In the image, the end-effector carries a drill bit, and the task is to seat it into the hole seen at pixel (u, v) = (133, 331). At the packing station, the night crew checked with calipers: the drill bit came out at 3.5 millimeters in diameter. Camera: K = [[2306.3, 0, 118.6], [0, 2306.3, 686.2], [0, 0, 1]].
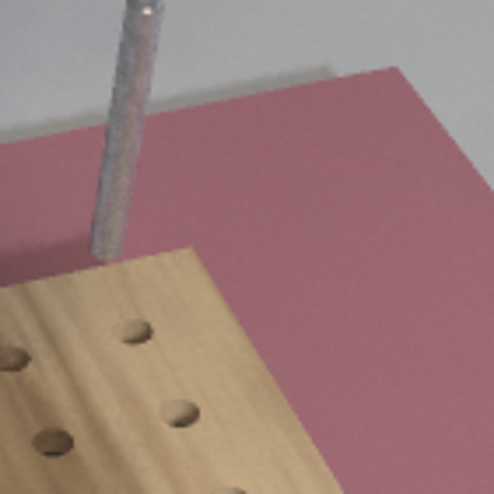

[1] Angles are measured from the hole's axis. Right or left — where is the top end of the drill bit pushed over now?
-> It is pushed over to the right.
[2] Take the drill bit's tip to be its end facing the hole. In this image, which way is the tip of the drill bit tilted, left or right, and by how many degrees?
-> Left, 7.0 degrees
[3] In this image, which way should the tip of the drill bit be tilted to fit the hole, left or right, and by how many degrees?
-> Right, 7.0 degrees
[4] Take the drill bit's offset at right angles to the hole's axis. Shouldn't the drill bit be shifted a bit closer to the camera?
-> No
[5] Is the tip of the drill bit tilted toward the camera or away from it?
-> toward
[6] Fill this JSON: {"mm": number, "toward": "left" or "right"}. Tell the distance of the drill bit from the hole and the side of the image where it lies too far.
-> {"mm": 3.1, "toward": "left"}
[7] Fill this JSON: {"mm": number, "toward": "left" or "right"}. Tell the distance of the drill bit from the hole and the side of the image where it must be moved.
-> {"mm": 3.1, "toward": "right"}
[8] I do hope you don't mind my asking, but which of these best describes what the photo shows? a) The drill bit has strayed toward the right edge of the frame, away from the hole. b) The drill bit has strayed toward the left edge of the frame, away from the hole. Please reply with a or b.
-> b
